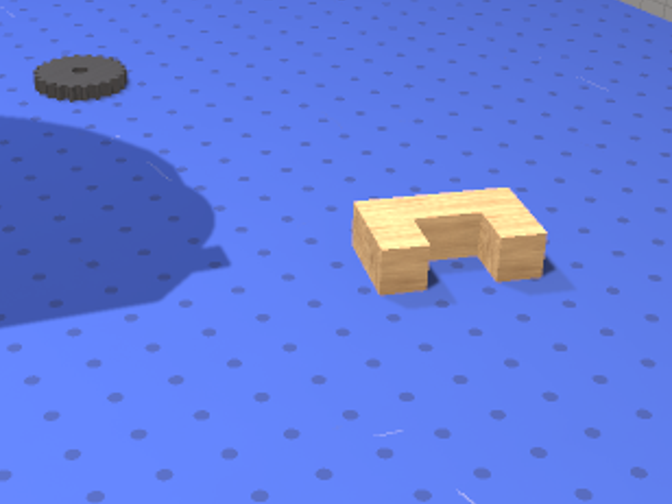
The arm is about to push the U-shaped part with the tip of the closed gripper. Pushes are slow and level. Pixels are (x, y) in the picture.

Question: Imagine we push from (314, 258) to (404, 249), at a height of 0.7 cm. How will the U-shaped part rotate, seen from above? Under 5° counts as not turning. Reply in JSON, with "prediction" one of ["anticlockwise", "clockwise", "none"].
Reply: {"prediction": "none"}
